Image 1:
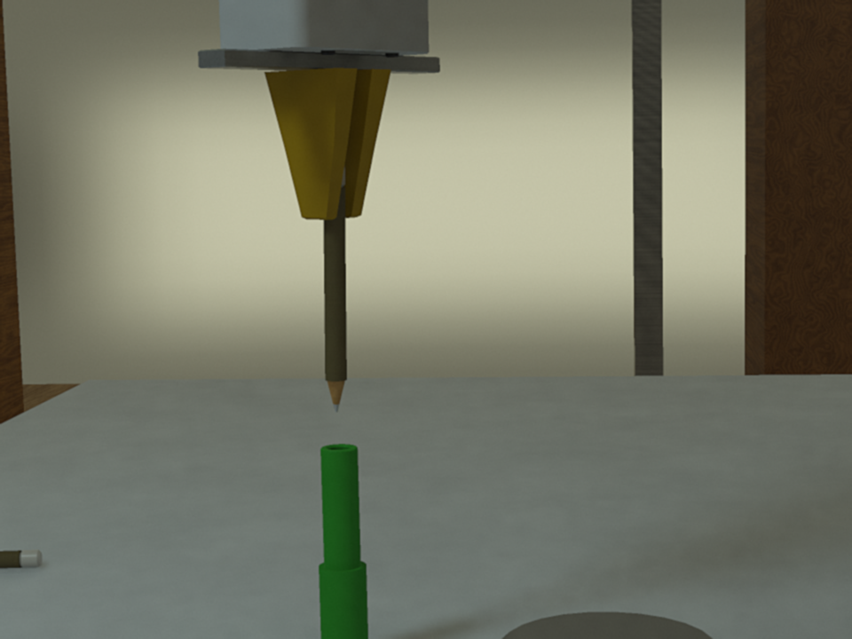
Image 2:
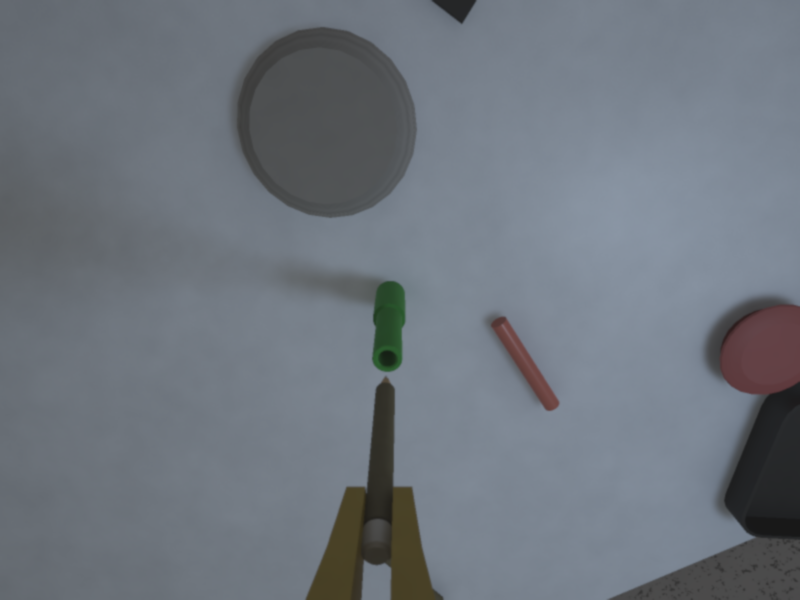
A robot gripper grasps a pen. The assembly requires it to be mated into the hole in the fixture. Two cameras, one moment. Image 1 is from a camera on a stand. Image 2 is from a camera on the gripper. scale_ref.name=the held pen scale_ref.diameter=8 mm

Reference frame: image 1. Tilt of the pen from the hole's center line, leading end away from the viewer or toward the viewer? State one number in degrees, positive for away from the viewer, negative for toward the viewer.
+1.0
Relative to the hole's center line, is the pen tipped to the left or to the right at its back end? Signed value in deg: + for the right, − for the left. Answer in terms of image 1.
+1.1
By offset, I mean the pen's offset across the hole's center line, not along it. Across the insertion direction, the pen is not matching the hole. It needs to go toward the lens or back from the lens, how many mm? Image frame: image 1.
Toward the lens, 1 mm.
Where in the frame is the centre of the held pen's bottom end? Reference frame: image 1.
(336, 412)
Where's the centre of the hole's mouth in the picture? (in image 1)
(339, 447)
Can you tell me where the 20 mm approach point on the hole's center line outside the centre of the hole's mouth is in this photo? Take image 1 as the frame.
(337, 393)
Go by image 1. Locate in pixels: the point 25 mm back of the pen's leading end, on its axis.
(335, 345)
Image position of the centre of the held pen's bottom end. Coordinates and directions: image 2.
(386, 376)
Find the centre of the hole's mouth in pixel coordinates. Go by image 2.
(387, 359)
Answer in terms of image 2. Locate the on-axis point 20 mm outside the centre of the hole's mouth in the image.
(386, 382)
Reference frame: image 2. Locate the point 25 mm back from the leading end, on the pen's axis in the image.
(384, 408)
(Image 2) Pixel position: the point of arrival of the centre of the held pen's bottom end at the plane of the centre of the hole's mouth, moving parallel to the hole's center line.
(386, 361)
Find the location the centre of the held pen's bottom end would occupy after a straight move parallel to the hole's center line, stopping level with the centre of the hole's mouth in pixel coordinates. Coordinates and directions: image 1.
(337, 446)
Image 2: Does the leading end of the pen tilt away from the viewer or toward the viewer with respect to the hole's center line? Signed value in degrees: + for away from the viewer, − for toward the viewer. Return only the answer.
+1.5
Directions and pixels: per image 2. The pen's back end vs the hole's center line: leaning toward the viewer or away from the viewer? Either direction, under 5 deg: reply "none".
none
